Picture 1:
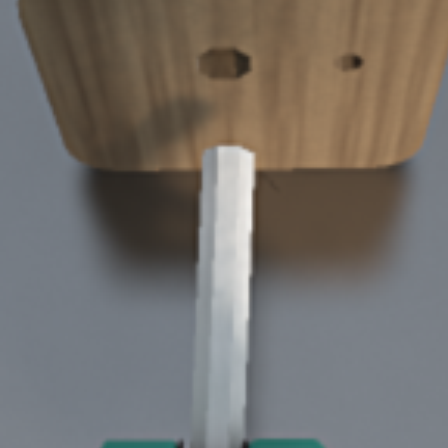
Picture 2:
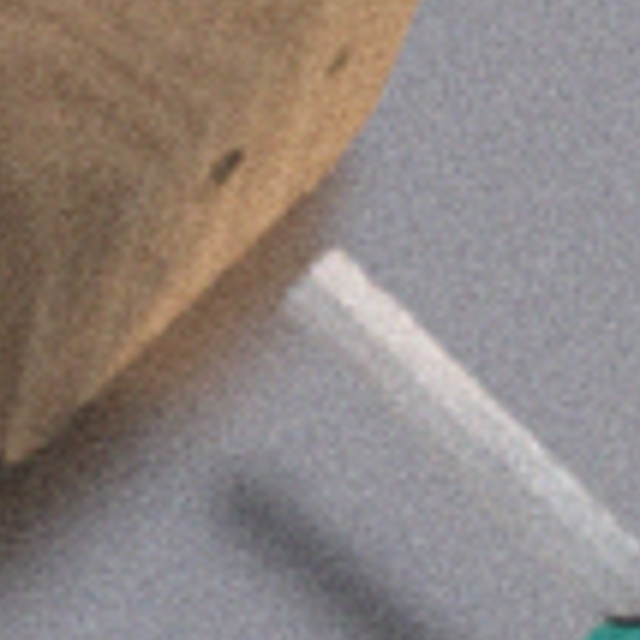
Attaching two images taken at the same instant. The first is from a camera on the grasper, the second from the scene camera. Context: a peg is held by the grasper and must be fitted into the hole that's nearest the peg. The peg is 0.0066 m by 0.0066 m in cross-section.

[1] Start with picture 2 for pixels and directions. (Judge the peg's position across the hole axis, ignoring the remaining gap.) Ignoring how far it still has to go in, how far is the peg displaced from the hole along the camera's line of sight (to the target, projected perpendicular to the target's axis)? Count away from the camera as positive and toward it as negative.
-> +3.4 mm
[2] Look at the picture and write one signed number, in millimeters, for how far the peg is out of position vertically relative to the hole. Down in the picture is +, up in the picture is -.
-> +1.2 mm
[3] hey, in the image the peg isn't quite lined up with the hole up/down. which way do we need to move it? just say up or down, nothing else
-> up
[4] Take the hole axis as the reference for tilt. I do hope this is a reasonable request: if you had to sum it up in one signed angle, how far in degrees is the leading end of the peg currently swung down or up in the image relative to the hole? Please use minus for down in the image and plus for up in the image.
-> +4°
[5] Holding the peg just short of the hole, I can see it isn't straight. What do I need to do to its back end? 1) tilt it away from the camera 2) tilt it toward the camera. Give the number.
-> 2
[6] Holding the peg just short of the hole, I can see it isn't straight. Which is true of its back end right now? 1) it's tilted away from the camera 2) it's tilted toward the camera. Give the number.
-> 1
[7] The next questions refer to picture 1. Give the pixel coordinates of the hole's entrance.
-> (223, 64)
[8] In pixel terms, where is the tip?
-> (228, 155)
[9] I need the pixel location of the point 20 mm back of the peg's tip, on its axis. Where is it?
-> (222, 303)
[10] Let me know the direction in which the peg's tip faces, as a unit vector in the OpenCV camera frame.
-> [0.03, -0.99, 0.16]
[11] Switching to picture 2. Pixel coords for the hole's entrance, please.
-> (215, 180)
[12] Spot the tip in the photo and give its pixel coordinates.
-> (308, 277)
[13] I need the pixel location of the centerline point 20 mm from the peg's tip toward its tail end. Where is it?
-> (472, 439)
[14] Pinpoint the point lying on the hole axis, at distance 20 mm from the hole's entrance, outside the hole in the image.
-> (389, 328)
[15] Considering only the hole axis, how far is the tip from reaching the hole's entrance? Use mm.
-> 11.2 mm
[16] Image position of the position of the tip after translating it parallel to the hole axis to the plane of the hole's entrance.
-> (213, 196)
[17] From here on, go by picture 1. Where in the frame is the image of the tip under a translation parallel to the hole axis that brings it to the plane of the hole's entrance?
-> (228, 79)
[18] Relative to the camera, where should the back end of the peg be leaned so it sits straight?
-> Toward the camera
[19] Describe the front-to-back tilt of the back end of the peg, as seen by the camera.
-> Leaning away from the camera
